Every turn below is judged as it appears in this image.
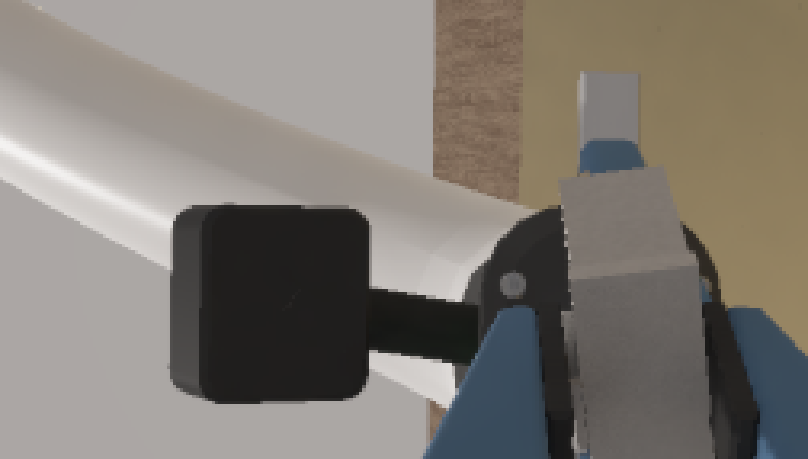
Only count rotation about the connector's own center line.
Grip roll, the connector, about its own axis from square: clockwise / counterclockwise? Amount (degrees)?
Counterclockwise, 8 degrees
